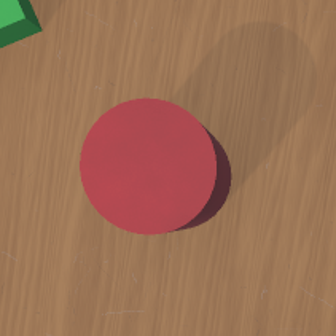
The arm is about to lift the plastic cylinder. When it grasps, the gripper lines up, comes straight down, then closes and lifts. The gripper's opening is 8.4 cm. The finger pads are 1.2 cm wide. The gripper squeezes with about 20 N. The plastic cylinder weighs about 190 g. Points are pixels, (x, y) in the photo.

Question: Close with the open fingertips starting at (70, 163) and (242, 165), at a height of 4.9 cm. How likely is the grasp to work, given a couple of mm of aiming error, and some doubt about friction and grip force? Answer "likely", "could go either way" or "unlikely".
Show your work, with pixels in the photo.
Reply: Way in: clear.
The fingers overlap it by 2.0 cm from their tips.
Width at the pads: 6.1 cm
Once gripped, the pads press on it head-on.
Weight: about 190 g
Center of mass: (165, 172), 0.3 cm horizontally from the middle of where it's gripped
The pads can hold that.
Answer: likely
